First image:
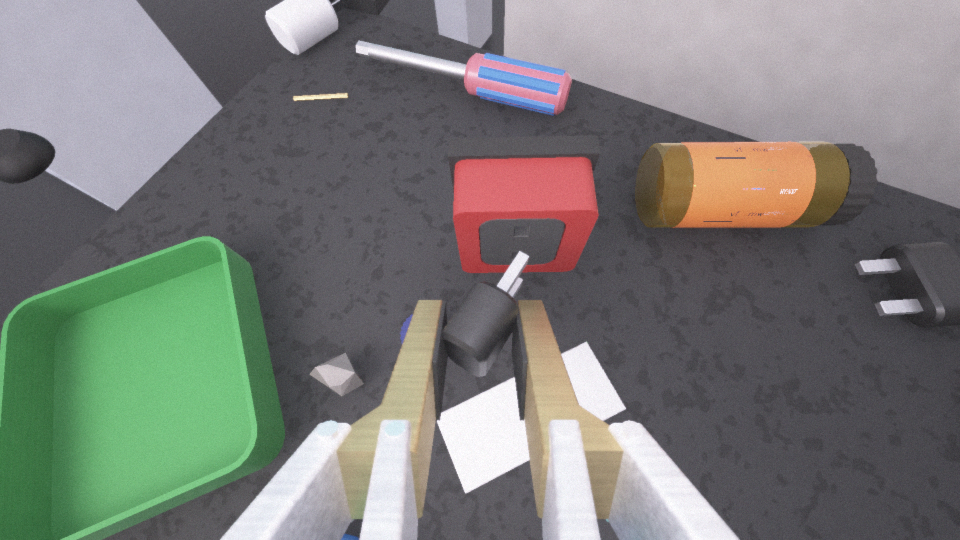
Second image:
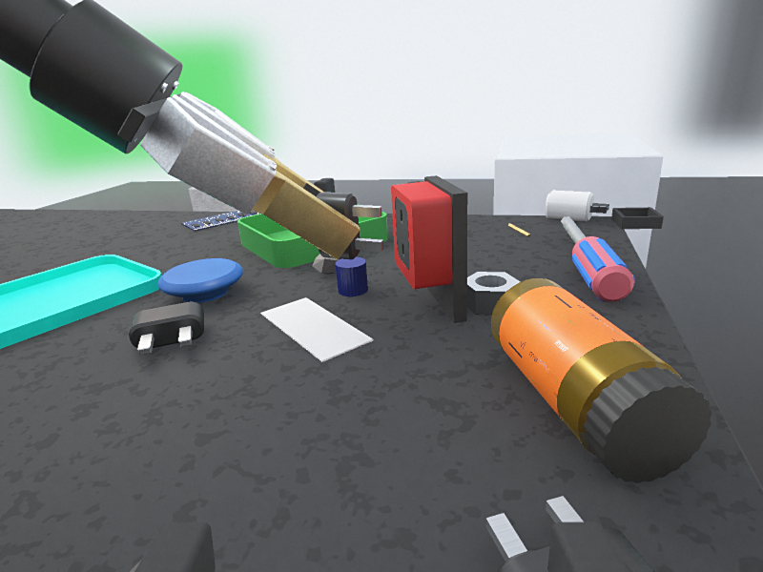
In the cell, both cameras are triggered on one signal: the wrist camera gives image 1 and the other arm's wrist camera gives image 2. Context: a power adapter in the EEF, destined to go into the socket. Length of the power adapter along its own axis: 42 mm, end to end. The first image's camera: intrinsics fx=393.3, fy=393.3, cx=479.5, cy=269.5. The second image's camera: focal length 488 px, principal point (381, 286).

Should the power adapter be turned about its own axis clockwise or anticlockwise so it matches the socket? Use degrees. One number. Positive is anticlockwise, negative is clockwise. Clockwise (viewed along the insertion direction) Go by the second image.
+2

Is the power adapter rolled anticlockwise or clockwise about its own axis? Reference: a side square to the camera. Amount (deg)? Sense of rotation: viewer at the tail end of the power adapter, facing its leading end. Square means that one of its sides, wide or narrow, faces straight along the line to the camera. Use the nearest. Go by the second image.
clockwise, 20°

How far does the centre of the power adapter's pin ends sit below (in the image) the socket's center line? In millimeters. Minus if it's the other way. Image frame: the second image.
-4

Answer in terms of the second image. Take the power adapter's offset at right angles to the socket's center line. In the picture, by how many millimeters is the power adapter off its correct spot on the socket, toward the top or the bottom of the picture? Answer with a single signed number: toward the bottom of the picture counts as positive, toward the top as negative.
-4 mm

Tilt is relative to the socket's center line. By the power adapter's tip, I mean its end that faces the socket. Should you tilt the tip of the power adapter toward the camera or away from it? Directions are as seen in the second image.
away

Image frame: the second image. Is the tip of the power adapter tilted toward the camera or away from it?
toward

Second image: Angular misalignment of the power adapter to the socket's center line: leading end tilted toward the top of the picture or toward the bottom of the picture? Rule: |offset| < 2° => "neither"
down

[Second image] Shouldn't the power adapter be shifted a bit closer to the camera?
No

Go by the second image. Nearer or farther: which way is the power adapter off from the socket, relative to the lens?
Nearer
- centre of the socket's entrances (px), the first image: (519, 244)
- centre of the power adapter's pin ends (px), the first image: (521, 268)
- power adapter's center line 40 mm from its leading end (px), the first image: (466, 354)
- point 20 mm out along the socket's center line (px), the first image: (522, 289)
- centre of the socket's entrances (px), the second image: (402, 233)
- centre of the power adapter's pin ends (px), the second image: (381, 229)
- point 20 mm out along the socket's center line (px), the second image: (370, 237)
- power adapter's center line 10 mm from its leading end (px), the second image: (367, 228)
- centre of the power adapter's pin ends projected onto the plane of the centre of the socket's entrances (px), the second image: (401, 226)
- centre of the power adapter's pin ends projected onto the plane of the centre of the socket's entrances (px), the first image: (520, 240)
